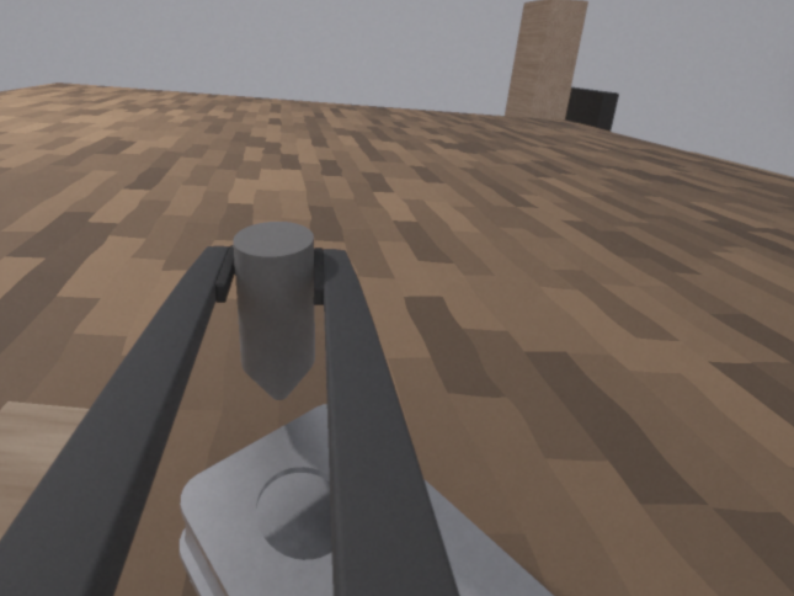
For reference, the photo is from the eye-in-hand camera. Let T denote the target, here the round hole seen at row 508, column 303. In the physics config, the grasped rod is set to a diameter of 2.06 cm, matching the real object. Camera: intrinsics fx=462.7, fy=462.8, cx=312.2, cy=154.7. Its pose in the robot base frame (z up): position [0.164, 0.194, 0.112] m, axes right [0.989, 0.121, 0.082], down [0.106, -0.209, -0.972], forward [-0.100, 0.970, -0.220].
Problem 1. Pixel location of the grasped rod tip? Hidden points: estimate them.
(279, 393)
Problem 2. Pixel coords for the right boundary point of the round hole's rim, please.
(351, 513)
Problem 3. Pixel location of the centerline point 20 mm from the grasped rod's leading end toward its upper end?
(277, 333)
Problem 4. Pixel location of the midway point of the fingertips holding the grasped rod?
(276, 253)
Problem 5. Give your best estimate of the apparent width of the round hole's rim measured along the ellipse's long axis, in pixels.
96
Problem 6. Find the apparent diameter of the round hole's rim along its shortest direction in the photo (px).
91
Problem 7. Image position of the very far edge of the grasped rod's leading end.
(280, 386)
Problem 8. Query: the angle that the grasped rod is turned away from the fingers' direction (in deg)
90.1
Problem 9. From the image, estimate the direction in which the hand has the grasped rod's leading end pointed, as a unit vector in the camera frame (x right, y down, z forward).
[0.01, 0.96, 0.27]
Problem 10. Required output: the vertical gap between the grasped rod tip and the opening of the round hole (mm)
2.1
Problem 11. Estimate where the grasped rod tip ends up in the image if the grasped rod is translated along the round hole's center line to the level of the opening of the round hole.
(279, 399)
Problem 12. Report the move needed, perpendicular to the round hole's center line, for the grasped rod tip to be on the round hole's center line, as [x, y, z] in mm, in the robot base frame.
[11.4, -30.7, 0.0]
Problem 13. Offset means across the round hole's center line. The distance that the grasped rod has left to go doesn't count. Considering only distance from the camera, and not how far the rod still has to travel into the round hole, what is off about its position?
It is too far from the camera
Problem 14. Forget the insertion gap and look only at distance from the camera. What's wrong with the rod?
Too far from the camera.
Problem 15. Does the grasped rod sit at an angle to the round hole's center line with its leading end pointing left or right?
right
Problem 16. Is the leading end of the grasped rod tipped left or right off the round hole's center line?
right
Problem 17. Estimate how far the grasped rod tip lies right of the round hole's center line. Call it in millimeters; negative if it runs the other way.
-8.4
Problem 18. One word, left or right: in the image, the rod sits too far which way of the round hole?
left
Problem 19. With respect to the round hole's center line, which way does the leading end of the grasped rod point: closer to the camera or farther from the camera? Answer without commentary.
farther
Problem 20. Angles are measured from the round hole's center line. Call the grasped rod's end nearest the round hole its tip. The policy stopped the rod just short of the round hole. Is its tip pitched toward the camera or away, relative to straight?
Its tip is pitched away from the camera.
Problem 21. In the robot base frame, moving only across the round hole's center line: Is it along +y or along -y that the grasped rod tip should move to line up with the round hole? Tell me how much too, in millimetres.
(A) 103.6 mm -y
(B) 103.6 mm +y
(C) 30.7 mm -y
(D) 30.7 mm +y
C
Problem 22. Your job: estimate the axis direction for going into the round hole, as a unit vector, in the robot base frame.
[0.00, 0.00, -1.00]
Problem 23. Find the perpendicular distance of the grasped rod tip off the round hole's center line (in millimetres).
32.8
